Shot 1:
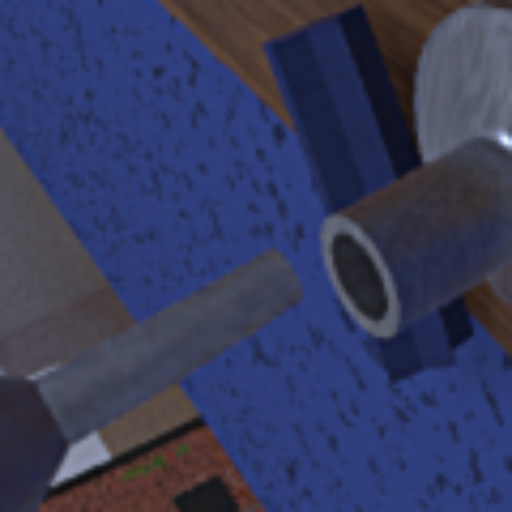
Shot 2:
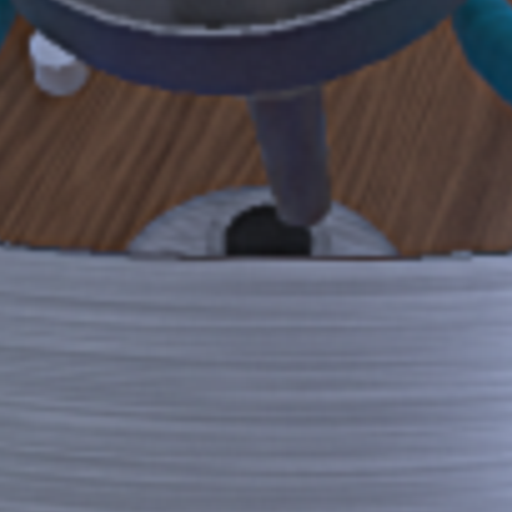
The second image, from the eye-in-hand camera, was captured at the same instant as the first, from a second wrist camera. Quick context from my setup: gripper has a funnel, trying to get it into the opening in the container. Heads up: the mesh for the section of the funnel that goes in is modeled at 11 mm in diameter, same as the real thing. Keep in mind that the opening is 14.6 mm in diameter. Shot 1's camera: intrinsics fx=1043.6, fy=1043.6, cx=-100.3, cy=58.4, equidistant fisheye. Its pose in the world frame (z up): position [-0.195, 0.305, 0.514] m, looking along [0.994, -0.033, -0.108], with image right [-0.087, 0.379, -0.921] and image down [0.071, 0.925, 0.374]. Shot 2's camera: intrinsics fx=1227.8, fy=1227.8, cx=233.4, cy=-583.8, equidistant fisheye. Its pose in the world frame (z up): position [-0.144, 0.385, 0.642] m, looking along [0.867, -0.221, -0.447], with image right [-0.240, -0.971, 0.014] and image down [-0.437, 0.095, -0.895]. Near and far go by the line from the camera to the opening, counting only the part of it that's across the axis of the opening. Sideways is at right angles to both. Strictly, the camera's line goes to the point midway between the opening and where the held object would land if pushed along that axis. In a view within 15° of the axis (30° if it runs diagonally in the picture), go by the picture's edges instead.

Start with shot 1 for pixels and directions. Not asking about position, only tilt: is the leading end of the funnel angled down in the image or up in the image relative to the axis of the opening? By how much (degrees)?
Up, 4.6°

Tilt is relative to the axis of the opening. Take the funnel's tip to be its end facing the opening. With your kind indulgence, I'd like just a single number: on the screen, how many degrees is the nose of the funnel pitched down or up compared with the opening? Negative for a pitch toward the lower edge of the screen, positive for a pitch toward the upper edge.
+4.6°

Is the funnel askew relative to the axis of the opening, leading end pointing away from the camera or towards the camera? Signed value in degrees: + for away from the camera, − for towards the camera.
-7.2

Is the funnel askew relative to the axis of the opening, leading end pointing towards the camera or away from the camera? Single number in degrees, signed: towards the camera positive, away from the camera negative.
7.2
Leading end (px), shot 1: (286, 273)
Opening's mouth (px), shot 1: (358, 277)
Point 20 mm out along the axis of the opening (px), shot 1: (244, 338)
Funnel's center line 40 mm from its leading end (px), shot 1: (44, 417)
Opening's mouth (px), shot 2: (268, 241)
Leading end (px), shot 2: (303, 204)
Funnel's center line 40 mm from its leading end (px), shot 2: (279, 61)
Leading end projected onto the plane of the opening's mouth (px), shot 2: (300, 230)
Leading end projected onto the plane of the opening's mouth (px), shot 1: (344, 242)
